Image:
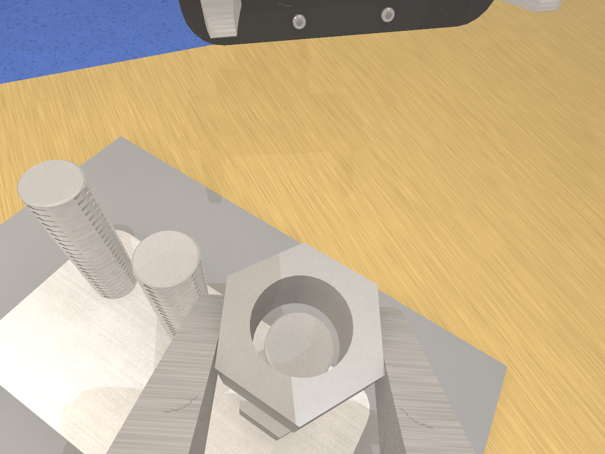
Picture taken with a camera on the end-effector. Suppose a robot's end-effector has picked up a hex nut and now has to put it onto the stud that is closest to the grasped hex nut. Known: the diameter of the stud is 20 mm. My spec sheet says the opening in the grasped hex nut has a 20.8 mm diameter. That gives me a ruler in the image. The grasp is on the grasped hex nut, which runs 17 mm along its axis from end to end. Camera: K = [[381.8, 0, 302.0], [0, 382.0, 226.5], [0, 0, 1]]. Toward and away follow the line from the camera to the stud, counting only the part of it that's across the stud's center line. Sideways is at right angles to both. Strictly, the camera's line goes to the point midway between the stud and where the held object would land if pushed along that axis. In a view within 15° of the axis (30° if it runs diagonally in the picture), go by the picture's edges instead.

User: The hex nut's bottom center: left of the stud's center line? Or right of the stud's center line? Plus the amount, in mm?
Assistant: left, 1 mm

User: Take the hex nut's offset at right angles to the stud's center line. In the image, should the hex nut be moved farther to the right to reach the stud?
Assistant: Yes

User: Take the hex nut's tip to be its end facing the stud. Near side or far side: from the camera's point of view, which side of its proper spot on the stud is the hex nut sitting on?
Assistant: Near side

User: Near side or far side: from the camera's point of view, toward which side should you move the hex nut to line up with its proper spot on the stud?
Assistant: Far side

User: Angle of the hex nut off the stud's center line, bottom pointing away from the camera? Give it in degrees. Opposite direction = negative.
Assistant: 2.2

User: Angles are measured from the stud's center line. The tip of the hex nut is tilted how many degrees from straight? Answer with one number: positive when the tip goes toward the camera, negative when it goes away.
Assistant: -2.2°

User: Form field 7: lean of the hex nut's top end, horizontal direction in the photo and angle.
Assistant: Left, 2.1°

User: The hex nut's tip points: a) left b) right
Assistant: b
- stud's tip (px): (300, 344)
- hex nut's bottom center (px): (296, 344)
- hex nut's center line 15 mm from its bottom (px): (301, 326)
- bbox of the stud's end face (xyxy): [267, 312, 332, 379]
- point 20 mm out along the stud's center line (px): (311, 320)
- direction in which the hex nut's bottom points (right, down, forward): [-0.08, 0.52, 0.85]
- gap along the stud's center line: 13 mm
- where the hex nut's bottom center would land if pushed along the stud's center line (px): (290, 358)
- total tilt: 3.1 deg
